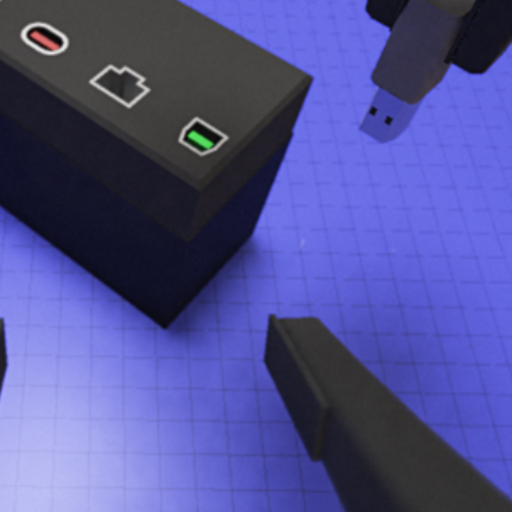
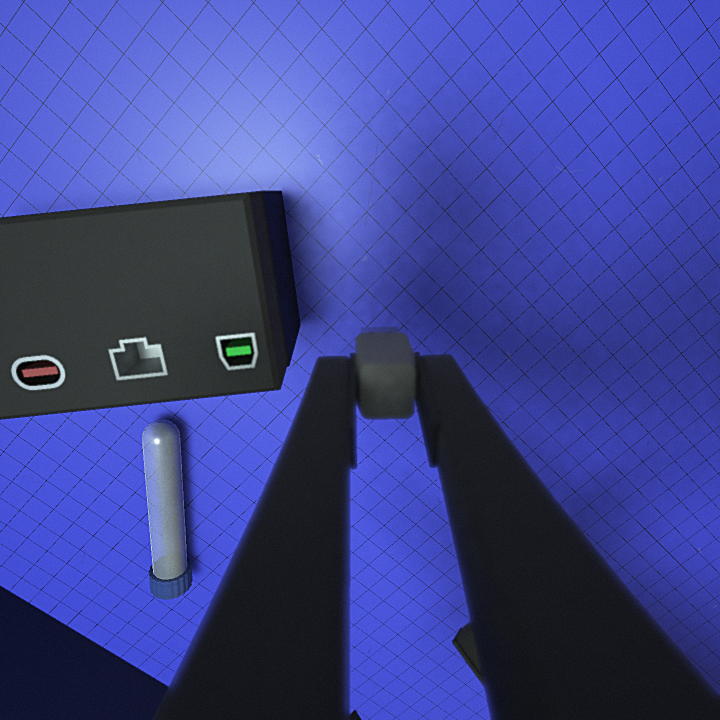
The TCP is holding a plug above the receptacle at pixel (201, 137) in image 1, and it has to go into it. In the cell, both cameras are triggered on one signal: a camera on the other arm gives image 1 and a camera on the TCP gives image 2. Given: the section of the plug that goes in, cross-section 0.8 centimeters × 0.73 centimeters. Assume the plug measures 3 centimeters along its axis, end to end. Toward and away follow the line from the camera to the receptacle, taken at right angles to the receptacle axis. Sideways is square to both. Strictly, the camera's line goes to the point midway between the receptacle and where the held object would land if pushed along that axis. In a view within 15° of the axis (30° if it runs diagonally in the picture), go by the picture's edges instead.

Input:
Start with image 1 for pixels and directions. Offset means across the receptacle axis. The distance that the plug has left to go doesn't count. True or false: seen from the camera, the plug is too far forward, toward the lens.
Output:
True
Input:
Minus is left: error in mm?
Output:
36.4 mm
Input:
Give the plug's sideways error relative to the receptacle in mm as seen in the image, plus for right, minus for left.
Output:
+36.4 mm
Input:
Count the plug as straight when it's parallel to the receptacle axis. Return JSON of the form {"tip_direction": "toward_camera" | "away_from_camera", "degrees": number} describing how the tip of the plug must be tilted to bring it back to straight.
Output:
{"tip_direction": "away_from_camera", "degrees": 2}
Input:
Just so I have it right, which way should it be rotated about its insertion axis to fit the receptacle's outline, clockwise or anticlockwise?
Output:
Anticlockwise
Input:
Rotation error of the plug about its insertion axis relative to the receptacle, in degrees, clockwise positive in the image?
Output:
+5
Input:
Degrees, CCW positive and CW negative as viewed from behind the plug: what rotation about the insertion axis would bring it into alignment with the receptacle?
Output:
5°
